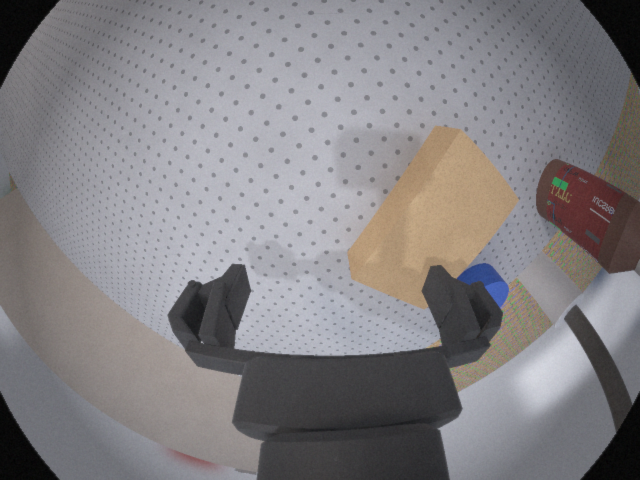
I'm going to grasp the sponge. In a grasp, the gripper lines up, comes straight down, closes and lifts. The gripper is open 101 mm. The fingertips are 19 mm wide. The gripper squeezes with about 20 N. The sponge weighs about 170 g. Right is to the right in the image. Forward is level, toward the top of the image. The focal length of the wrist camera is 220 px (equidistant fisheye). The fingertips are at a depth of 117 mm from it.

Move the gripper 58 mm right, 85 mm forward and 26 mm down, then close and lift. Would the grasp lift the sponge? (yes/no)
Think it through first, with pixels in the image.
Open fingertips: (356, 109) and (506, 140)
Their height above the table: 16 mm
Way in: clear.
The fingers overlap it by 14 mm from their tips.
They meet a corner or a slope.
That's too steep for friction to hold.
Answer: no

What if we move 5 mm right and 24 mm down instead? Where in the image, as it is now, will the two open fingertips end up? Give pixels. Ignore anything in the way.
(265, 253) and (418, 254)

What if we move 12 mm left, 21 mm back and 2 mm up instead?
(235, 304) and (399, 307)
